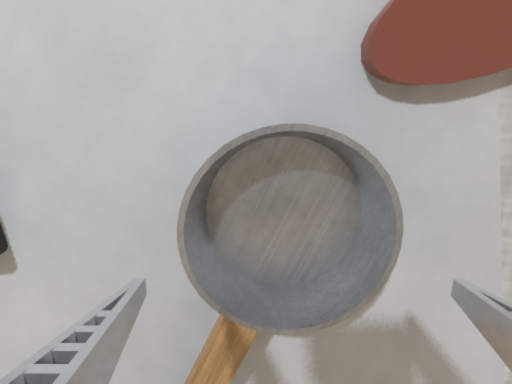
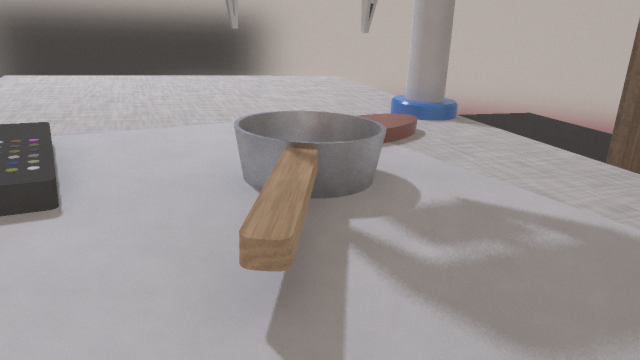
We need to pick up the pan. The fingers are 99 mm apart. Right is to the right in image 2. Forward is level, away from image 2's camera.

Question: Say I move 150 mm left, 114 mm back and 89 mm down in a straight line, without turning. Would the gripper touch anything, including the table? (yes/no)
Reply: no
